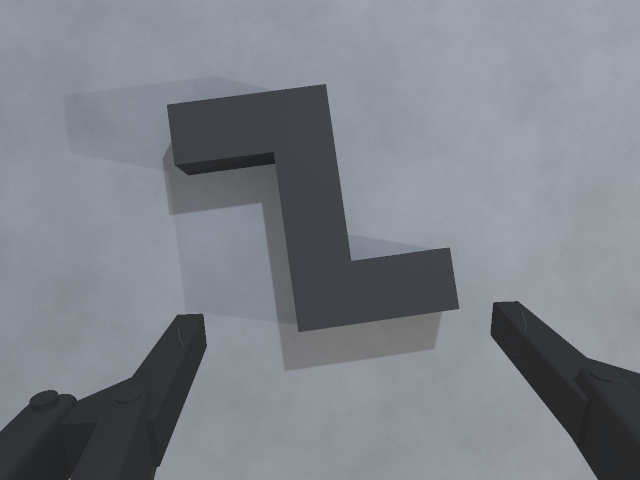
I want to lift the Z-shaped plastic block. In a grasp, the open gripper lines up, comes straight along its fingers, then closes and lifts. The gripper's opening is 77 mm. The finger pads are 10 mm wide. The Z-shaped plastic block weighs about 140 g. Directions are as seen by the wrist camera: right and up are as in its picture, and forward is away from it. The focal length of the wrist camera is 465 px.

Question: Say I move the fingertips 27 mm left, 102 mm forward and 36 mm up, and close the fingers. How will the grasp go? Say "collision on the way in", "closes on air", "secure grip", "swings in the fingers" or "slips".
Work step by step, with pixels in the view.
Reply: Open fingertips: [201, 216] and [360, 210]
Their height above the table: 18 mm
Way in: clear.
The fingers overlap it by 10 mm from their tips.
Width at the pads: 29 mm
Once gripped, the pads press on it head-on.
Weight: about 140 g
Center of mass: [312, 209]
The pads can hold that.
Answer: secure grip

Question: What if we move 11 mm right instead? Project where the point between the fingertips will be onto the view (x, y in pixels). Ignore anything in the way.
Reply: [389, 326]

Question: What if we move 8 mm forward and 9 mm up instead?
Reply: [347, 286]

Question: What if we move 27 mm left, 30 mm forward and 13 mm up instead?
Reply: [263, 268]

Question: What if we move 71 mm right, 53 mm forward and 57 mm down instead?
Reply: [526, 449]

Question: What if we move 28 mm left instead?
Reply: [243, 325]

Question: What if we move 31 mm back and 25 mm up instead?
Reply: [359, 231]

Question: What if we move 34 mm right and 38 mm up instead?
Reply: [475, 182]

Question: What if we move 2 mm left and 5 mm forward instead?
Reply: [341, 322]
